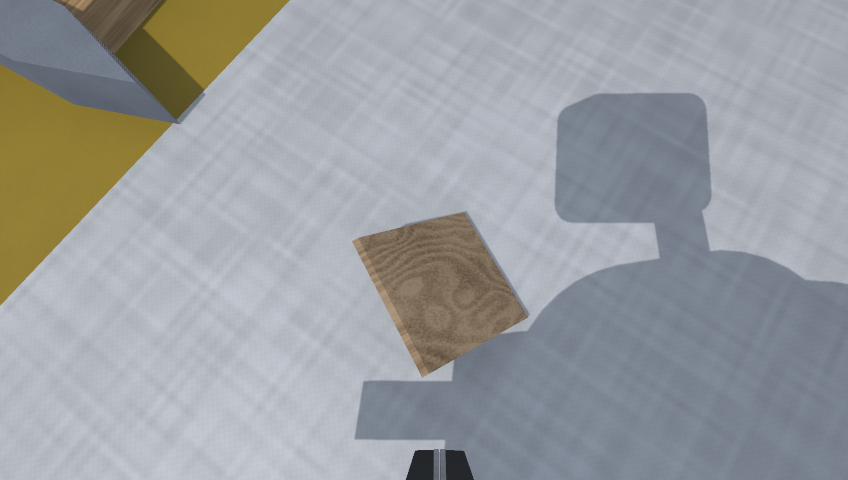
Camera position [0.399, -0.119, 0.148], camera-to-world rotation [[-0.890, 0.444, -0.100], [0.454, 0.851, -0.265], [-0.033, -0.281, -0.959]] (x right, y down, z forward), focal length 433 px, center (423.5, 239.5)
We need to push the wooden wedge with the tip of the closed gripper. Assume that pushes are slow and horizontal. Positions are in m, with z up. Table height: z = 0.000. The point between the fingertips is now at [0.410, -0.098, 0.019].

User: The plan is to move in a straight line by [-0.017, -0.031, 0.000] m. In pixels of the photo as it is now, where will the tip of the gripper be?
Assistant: [442, 325]

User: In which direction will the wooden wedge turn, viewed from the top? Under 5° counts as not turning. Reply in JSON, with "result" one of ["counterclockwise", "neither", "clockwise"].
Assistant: {"result": "neither"}
